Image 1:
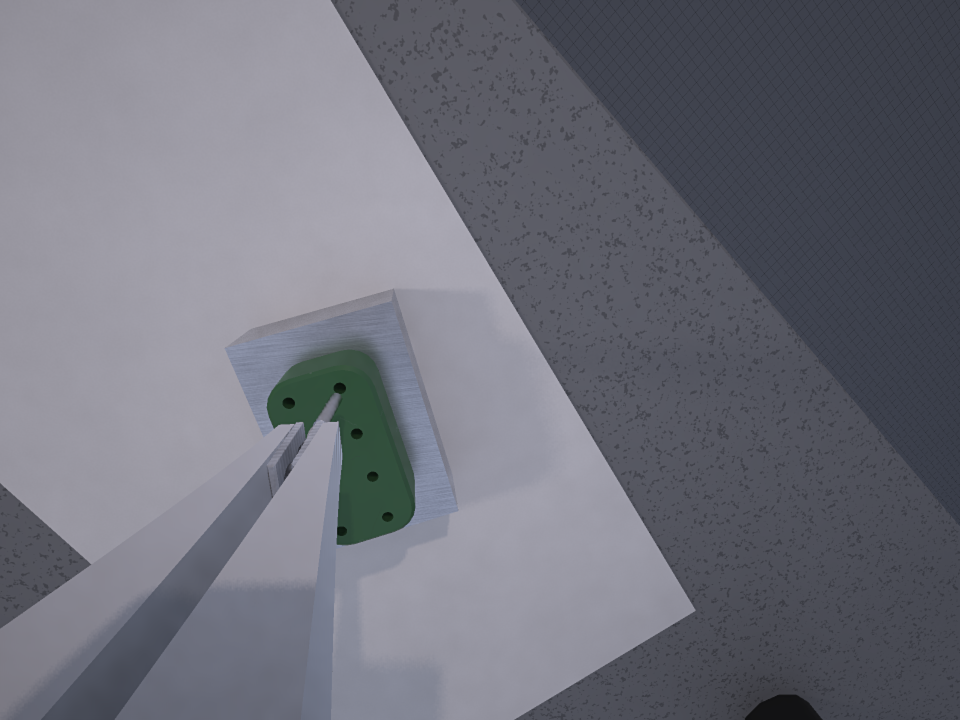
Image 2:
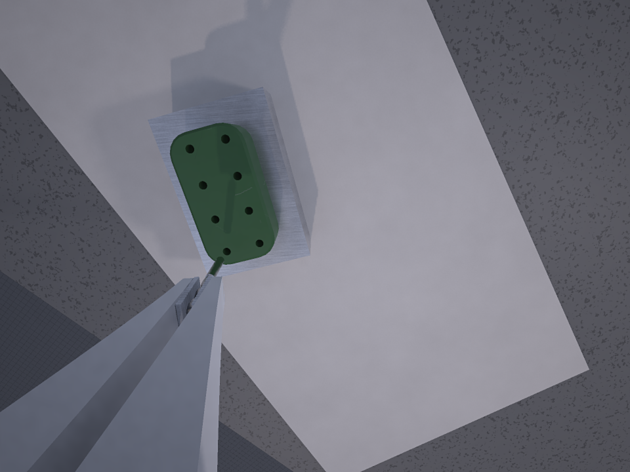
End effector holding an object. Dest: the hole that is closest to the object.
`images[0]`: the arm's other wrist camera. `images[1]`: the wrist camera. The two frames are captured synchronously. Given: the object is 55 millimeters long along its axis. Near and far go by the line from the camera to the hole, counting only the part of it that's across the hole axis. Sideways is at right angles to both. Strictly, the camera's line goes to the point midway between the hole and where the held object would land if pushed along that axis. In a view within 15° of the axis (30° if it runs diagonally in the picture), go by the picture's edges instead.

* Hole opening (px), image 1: [339, 388]
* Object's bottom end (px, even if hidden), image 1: [336, 398]
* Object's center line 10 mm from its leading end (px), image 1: [330, 408]
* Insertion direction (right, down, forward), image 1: [-0.14, -0.28, 0.95]
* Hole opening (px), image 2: [226, 251]
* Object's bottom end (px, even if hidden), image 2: [220, 259]
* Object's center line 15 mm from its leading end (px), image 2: [214, 270]
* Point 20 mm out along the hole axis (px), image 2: [217, 264]
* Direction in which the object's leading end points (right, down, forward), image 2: [-0.07, -0.29, 0.96]
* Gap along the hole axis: 12.2 mm
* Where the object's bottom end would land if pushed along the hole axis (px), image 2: [226, 252]
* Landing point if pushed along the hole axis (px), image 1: [340, 387]
